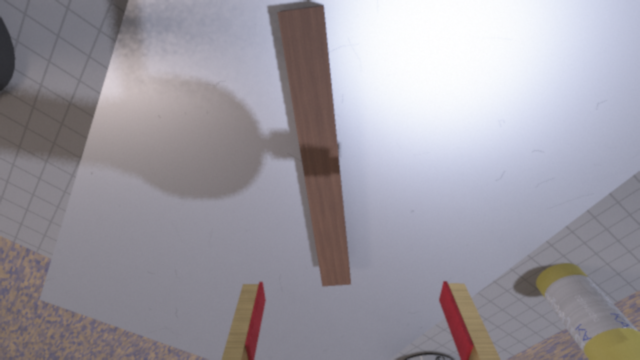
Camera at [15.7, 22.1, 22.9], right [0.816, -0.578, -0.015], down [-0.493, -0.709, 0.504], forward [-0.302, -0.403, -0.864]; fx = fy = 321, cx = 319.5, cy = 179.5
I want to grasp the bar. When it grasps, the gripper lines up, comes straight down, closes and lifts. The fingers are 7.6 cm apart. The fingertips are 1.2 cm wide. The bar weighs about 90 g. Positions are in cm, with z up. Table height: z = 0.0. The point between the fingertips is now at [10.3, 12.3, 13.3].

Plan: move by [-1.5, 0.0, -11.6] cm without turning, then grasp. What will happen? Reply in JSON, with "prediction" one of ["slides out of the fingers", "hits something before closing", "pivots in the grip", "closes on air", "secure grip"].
{"prediction": "secure grip"}

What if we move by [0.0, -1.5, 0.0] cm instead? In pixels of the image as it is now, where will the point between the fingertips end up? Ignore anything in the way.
[369, 309]

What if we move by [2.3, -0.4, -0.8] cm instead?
[399, 260]
